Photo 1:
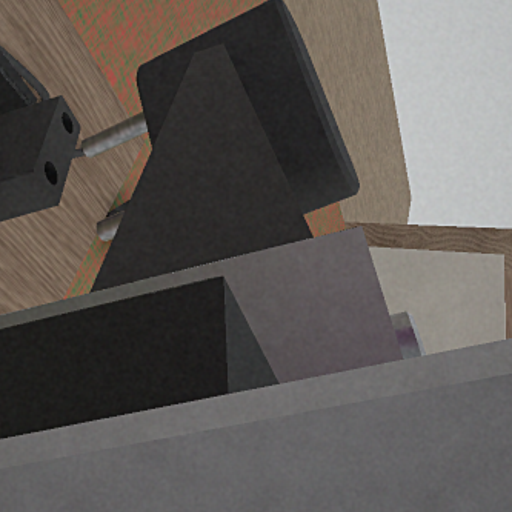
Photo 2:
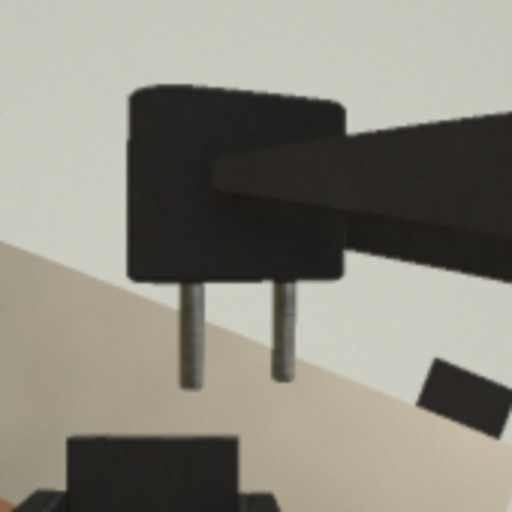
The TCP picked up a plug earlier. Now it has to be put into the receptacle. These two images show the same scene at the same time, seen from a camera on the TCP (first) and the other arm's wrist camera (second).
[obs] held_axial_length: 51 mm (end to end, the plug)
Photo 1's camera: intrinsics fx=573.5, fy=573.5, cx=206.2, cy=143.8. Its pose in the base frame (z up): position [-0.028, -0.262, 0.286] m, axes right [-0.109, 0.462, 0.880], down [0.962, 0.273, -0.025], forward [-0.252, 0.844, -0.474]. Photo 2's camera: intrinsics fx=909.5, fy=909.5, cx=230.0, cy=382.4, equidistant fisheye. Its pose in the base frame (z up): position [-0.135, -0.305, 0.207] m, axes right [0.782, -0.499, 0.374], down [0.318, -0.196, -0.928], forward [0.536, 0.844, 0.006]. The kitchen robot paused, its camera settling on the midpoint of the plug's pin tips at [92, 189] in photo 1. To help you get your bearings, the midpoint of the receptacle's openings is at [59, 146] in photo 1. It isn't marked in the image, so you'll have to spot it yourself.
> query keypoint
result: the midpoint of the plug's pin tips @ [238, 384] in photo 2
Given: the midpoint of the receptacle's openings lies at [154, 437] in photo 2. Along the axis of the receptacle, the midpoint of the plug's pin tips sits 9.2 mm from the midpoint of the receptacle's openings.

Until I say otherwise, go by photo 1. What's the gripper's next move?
Swing the plug's back end 7.4° toward the bottom of the picture and 5.4° to the far side, pivoting on its tip. Roll it 30.7° clockwise, as seen from its back end. Shift the plug 11.1 mm toward the top of the picture and 10.3 mm to the far side. Then guide it straight in.
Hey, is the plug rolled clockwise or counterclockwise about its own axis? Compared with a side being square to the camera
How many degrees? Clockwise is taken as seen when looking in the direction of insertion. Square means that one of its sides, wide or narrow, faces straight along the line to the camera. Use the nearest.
26.1° clockwise
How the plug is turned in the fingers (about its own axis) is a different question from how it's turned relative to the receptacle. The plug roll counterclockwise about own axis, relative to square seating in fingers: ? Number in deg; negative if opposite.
30.8
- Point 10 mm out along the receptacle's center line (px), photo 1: [99, 134]
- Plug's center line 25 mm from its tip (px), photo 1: [196, 143]
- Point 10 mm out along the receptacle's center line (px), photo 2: [154, 379]
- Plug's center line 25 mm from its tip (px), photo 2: [239, 243]
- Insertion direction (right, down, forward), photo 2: [0.00, 1.00, 0.00]
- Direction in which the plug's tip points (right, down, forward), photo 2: [-0.01, 0.99, 0.16]
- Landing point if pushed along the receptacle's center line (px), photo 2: [238, 436]
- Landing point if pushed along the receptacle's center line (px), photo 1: [54, 200]
